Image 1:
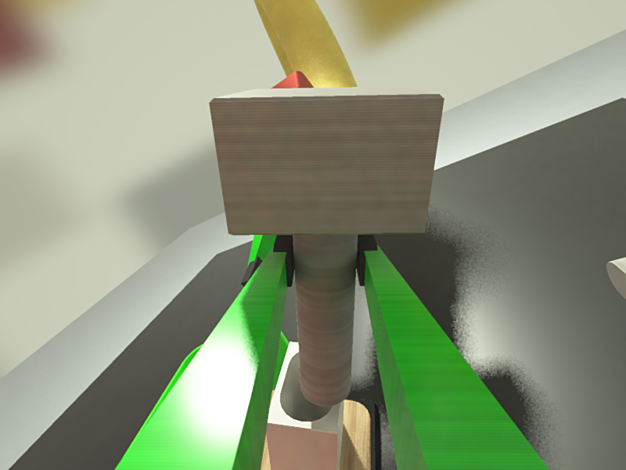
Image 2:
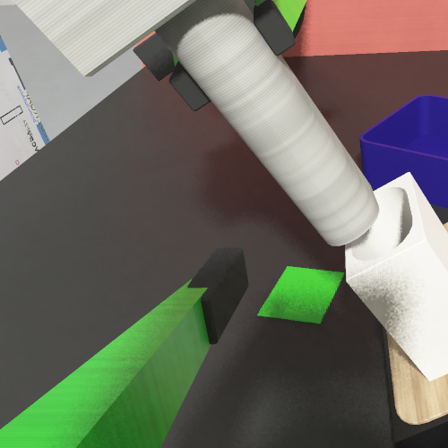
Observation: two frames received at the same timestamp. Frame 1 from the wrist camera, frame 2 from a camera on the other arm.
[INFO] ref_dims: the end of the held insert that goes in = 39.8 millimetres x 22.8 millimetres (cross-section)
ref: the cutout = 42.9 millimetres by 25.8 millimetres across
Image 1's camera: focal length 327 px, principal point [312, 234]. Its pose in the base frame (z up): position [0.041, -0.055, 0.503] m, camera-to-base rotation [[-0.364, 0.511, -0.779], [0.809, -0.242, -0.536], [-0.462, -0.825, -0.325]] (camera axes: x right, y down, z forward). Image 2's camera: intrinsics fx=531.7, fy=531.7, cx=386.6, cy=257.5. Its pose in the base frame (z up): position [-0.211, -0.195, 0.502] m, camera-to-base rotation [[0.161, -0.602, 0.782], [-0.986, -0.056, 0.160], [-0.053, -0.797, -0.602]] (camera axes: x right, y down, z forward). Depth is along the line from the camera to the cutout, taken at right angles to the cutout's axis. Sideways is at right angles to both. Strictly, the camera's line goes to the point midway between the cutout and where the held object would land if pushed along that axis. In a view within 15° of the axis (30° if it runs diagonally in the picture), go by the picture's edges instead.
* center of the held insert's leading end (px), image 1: [325, 368]
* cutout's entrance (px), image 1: [310, 380]
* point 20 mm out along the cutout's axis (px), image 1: [309, 350]
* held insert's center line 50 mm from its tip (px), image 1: [325, 279]
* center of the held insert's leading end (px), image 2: [348, 211]
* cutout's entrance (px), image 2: [379, 221]
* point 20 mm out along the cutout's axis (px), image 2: [351, 181]
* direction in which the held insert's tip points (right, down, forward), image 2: [0.50, 0.67, 0.55]
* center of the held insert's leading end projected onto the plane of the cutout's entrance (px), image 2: [362, 230]
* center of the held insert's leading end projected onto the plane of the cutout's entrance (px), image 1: [325, 382]

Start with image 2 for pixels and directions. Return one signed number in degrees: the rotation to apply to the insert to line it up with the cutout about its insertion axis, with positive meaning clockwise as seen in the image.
8

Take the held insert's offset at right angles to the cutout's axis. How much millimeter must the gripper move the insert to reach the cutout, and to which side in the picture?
7.2 mm to the right

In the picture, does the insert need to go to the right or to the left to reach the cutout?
It needs to go to the right.

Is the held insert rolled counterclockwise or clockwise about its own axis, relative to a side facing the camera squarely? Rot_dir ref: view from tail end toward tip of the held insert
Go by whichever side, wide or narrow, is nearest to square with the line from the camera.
clockwise
